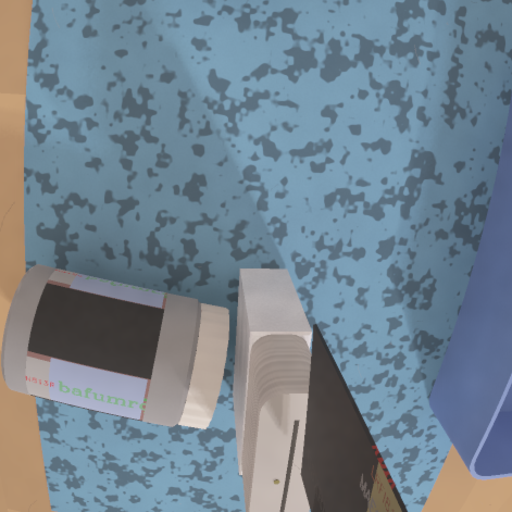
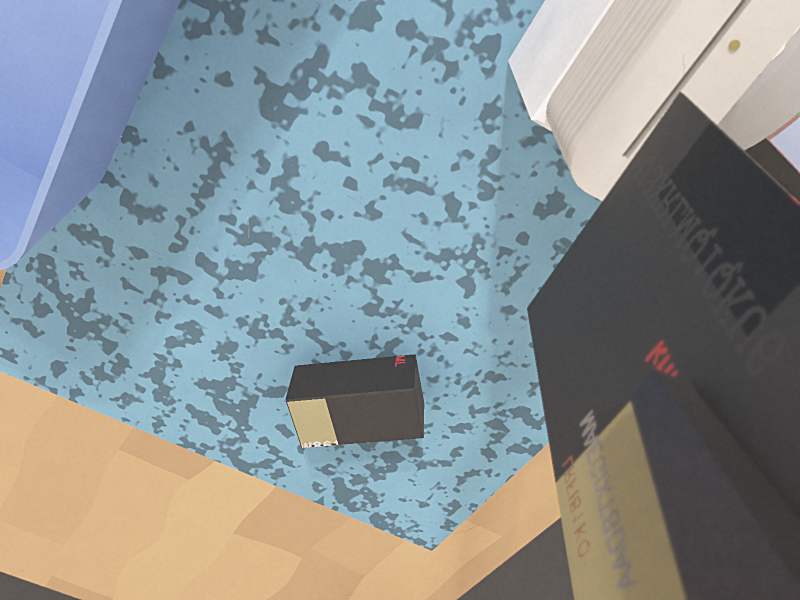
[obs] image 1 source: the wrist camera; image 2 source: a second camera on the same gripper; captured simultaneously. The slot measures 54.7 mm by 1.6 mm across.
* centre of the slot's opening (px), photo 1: (287, 481)
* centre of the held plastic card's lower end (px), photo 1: (308, 407)
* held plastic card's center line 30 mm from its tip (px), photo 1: (334, 482)
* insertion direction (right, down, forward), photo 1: [-0.02, -0.26, 0.96]
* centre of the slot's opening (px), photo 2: (719, 35)
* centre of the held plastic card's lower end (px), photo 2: (597, 211)
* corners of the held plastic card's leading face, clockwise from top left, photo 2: (674, 98), (678, 100), (533, 304), (529, 303)
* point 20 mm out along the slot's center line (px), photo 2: (765, 62)
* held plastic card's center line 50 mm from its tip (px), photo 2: (661, 364)
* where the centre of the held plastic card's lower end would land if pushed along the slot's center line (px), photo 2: (589, 196)
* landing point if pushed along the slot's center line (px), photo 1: (304, 392)
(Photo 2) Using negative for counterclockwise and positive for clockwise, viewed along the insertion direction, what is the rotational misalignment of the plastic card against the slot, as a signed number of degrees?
-3°
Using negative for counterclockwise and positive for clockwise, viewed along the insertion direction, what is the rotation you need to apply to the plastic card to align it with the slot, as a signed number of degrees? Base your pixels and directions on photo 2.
+3°
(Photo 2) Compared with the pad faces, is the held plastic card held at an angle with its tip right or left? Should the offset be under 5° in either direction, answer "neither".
neither
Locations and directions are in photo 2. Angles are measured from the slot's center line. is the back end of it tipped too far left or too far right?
left
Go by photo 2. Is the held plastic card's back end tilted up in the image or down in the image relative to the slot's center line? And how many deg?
up, 1°
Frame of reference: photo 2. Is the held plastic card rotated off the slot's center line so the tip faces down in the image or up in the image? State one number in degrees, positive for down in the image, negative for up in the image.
1
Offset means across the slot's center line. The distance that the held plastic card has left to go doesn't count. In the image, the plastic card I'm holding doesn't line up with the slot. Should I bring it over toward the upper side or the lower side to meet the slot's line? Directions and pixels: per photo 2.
upper
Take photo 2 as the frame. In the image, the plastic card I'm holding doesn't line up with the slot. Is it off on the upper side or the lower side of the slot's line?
lower
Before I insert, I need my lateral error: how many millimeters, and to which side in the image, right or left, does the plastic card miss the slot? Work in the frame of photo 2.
18.7 mm, left
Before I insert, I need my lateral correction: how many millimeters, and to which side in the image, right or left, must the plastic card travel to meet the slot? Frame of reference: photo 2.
18.7 mm, right
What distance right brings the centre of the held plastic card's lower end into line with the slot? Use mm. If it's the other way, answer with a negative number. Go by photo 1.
-11.2
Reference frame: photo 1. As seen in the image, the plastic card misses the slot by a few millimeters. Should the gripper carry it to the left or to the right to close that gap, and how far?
To the left, 11.2 mm
